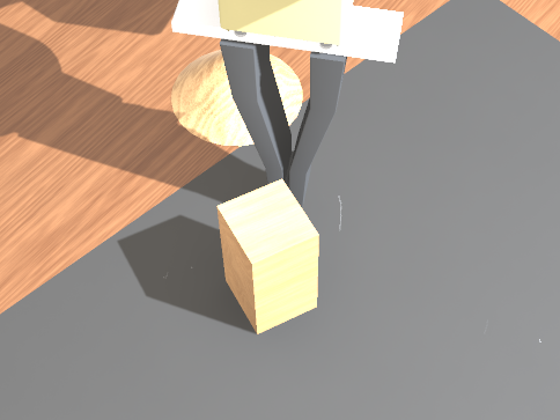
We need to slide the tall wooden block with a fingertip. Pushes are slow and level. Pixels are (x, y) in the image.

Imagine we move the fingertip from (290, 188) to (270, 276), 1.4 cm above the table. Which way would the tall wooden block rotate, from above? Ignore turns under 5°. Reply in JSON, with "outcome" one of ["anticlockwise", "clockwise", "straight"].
{"outcome": "clockwise"}
